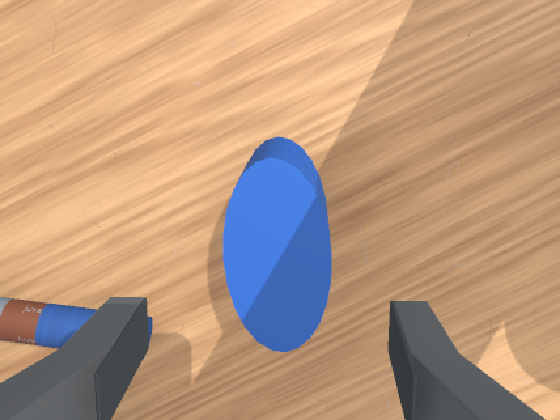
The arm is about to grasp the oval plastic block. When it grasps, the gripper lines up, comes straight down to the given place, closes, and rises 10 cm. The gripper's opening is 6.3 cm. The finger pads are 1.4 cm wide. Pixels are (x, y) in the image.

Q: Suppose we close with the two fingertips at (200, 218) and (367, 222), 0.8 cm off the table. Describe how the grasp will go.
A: It's held firmly, and lifts cleanly.
